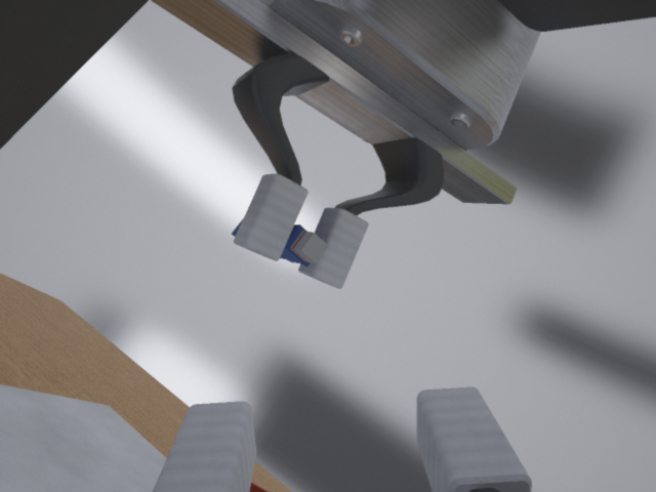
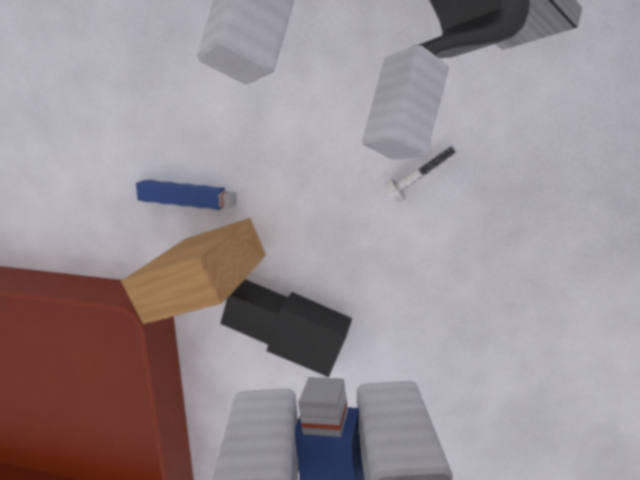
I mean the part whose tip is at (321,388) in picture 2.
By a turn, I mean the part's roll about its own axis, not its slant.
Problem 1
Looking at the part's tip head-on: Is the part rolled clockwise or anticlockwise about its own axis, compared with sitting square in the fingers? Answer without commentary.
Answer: Clockwise
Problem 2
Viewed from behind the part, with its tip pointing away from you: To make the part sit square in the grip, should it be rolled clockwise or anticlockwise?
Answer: Clockwise
